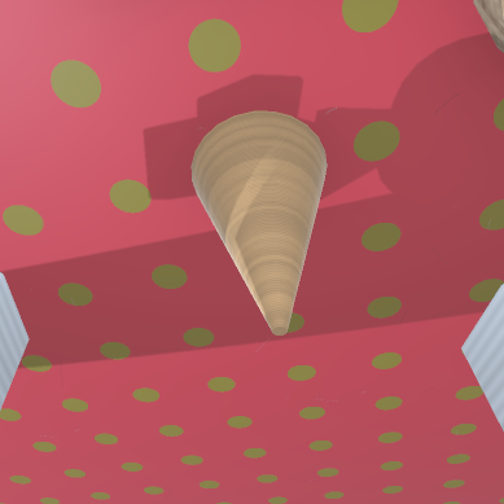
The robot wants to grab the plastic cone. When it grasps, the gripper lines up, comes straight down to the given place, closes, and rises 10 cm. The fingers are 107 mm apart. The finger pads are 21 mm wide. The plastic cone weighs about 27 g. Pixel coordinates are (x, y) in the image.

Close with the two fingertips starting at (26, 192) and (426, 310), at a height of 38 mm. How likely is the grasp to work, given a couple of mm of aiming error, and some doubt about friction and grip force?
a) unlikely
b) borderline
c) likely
c
